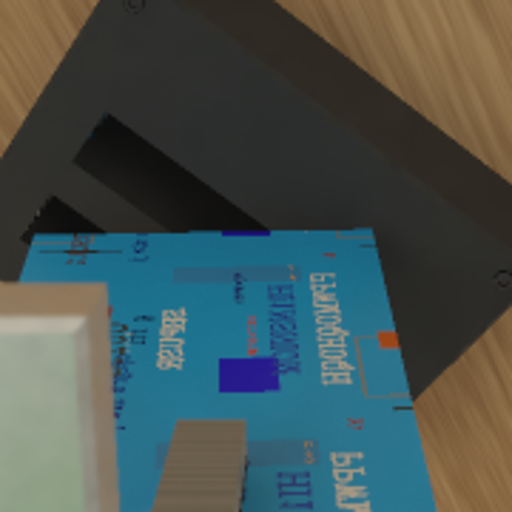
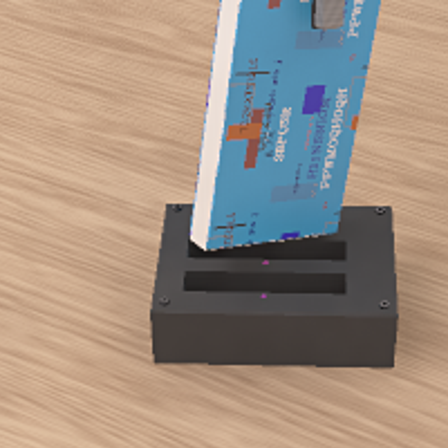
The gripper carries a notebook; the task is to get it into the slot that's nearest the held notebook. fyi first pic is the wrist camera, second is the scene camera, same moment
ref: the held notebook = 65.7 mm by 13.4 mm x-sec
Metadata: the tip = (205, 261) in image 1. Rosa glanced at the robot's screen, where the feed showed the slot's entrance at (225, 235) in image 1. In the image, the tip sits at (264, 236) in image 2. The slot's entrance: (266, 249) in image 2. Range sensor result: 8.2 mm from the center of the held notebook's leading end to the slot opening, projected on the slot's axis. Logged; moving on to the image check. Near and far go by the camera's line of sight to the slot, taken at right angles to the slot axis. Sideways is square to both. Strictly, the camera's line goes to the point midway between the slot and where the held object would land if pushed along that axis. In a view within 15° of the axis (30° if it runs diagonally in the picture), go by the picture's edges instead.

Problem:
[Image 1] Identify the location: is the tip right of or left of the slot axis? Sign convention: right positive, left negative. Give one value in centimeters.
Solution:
-0.13

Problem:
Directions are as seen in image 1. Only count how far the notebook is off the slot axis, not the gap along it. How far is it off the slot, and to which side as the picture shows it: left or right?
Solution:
1.3 mm to the left

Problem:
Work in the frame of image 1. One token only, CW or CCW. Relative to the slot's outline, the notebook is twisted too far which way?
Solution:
CCW

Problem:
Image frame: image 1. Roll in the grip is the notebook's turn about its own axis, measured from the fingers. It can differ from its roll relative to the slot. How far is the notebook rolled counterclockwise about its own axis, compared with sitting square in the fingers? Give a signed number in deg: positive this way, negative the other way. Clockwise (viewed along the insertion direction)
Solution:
0

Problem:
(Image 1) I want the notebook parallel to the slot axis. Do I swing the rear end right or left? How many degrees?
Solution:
left, 10 degrees

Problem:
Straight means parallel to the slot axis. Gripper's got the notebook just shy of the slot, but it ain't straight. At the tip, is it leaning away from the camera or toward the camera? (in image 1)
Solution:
Away

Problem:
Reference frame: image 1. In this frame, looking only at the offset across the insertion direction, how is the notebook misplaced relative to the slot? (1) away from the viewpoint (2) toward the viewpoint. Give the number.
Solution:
1

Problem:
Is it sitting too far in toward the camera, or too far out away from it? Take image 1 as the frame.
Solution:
Too far out away from it
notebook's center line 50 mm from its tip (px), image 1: (199, 385)
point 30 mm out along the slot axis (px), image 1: (186, 312)
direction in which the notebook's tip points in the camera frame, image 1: [-0.06, -0.50, 0.87]
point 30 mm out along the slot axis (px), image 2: (266, 187)
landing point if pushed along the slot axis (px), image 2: (264, 252)
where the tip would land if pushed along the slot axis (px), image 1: (215, 241)

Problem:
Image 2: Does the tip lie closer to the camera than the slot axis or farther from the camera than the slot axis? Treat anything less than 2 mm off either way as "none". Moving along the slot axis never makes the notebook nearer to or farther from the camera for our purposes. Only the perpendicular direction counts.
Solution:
closer

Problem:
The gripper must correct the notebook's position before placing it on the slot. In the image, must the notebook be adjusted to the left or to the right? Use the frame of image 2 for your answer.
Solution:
To the right

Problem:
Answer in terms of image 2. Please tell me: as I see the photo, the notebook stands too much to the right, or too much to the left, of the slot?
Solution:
Too much to the left
